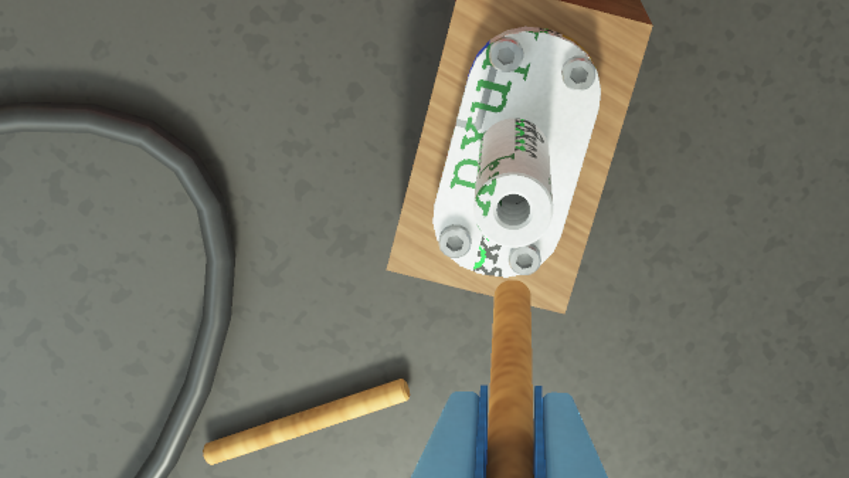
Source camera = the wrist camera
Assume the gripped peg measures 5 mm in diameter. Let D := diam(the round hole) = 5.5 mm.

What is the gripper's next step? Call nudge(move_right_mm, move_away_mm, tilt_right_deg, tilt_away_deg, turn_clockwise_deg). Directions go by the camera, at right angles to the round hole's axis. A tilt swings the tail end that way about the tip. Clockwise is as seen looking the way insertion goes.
nudge(0.0, 0.2, 0, 0, 0)
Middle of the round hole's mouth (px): [513, 211]
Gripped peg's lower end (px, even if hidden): [512, 294]
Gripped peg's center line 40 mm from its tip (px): [510, 457]
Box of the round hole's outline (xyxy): [496, 195, 530, 226]
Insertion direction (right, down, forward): [0.00, -0.27, 0.96]
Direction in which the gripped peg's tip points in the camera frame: [0.00, -0.27, 0.96]
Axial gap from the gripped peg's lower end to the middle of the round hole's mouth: 32 mm
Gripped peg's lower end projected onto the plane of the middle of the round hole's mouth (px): [513, 209]
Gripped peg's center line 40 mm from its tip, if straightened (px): [510, 457]
